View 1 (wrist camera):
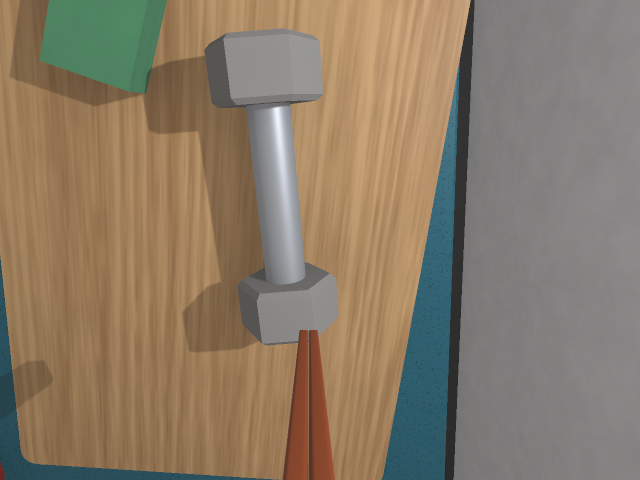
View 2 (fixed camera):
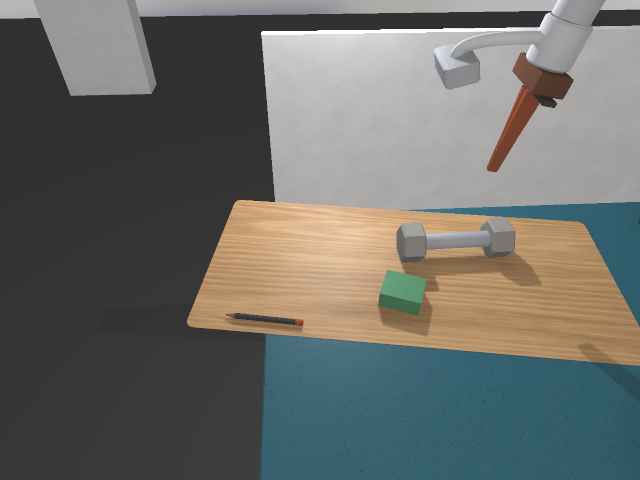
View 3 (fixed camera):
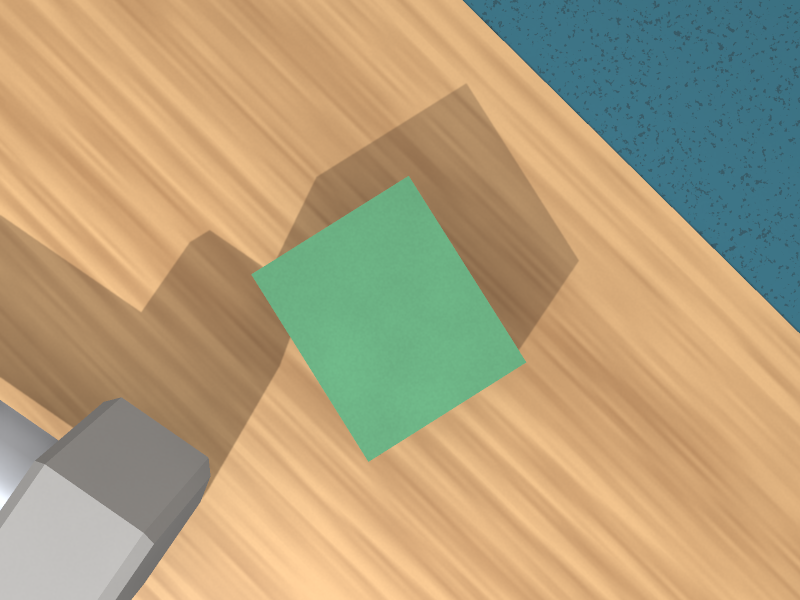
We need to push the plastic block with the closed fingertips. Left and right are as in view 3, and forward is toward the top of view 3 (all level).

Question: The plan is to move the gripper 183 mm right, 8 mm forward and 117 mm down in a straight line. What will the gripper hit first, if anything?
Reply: The plastic block
